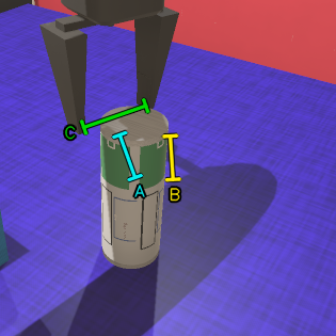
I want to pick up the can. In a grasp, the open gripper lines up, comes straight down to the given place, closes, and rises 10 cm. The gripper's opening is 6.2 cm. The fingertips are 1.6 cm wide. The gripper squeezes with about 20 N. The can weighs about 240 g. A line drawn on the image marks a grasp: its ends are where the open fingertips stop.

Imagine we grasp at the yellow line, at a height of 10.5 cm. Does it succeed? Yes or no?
No
